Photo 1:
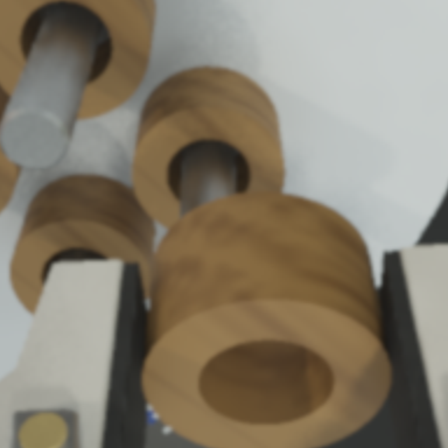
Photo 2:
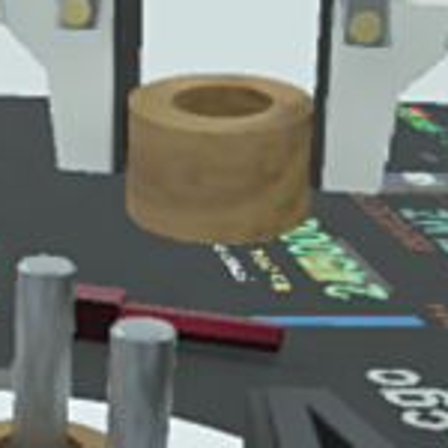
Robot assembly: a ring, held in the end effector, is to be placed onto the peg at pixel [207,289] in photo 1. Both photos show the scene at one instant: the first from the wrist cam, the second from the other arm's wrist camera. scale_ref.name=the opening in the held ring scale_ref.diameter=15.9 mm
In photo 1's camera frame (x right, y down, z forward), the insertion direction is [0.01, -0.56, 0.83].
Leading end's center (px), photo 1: (261,274)
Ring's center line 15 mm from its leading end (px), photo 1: (265,364)
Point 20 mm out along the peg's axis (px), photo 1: (206,379)
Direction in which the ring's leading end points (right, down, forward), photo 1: [0.02, -0.67, 0.74]
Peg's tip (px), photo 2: (144,326)
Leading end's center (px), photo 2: (217,209)
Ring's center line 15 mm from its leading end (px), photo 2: (221,119)
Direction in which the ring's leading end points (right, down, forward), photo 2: [0.01, 0.91, 0.41]
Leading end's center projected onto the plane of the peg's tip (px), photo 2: (210,305)
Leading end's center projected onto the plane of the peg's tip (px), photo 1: (256,208)
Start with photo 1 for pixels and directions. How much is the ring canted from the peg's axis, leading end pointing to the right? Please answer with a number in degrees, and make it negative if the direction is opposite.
1
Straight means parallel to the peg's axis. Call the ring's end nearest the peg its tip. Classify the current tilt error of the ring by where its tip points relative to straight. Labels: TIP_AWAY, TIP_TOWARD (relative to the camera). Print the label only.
TIP_TOWARD
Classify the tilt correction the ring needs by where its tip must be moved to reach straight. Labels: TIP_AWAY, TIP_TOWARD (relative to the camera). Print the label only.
TIP_AWAY
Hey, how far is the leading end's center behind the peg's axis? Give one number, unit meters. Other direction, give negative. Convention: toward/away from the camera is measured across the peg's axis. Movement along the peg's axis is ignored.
-0.0148
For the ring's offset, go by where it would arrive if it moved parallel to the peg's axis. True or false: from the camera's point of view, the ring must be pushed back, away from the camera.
True
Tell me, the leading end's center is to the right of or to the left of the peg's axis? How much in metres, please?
Right, 0.0077 m
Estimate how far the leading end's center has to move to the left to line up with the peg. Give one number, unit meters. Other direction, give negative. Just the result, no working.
0.0077
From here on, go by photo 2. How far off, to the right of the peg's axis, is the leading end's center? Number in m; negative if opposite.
0.0103
